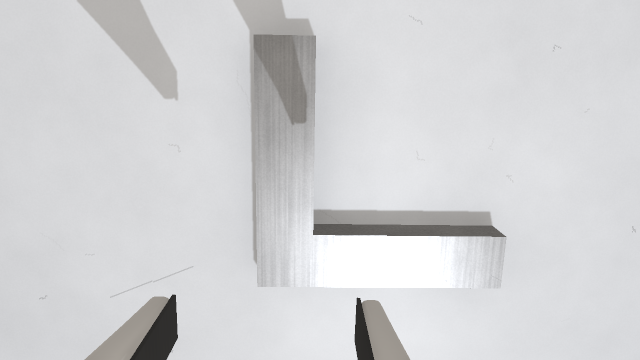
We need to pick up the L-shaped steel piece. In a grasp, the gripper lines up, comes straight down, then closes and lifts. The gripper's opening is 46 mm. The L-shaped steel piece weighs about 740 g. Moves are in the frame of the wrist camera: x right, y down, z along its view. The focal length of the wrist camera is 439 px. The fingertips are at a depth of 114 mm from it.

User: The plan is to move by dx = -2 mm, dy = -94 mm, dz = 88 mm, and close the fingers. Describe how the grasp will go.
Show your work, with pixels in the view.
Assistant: Open fingertips: (236, 51) and (336, 54)
Their height above the table: 4 mm
Way in: clear.
The fingers overlap it by 12 mm from their tips.
Width at the pads: 26 mm
Once gripped, the pads press on it head-on.
Weight: about 740 g
Center of mass: (340, 206), 76 mm horizontally from the middle of where it's gripped
That's more twist than the pads can resist.
Answer: It swings in the fingers, since they grip too far from its center of mass.

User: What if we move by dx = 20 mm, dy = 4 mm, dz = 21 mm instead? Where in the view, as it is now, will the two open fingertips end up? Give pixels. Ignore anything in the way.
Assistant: (265, 306) and (415, 309)

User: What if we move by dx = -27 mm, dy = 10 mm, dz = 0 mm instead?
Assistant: (70, 354) and (249, 357)

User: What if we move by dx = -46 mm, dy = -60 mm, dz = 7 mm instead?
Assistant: (17, 90) and (187, 95)
